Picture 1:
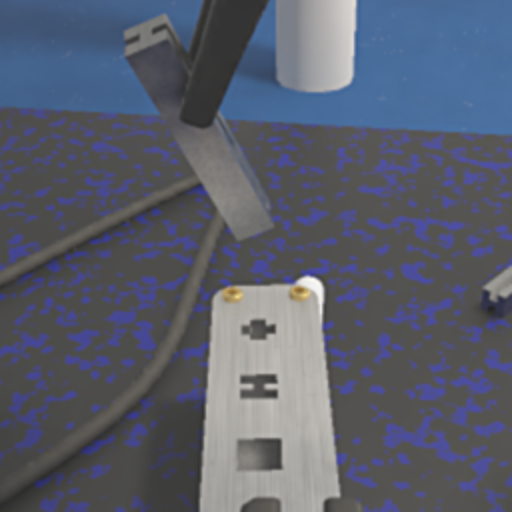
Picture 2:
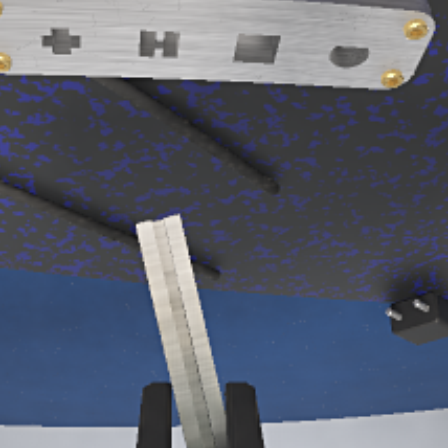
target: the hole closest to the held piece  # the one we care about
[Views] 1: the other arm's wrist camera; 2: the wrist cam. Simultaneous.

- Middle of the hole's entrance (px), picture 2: [159, 44]
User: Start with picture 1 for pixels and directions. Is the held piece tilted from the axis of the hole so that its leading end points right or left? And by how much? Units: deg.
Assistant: Right, 21.2 degrees
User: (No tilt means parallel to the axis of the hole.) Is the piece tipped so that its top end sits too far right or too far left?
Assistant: left
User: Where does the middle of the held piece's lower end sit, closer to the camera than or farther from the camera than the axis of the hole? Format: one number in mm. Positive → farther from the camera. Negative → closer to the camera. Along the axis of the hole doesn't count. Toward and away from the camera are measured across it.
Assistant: 0.2
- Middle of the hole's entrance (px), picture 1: [258, 386]
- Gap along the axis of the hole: 47.6 mm
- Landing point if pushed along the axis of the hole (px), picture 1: [258, 385]
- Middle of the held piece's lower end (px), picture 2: [157, 220]
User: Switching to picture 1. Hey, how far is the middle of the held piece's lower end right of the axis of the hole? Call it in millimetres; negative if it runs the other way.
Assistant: 0.0
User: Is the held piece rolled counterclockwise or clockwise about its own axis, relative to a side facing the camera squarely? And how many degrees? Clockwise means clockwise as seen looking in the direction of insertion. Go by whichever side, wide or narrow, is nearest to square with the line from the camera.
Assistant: Clockwise, 13.8 degrees
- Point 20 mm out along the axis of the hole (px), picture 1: [257, 321]
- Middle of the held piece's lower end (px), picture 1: [254, 221]
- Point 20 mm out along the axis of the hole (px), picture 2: [158, 111]
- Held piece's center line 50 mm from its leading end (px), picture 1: [154, 51]
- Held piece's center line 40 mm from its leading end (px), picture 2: [200, 411]
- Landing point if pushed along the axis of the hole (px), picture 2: [158, 44]
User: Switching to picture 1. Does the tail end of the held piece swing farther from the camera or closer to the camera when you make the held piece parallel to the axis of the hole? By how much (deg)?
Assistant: Farther, 14.7 degrees
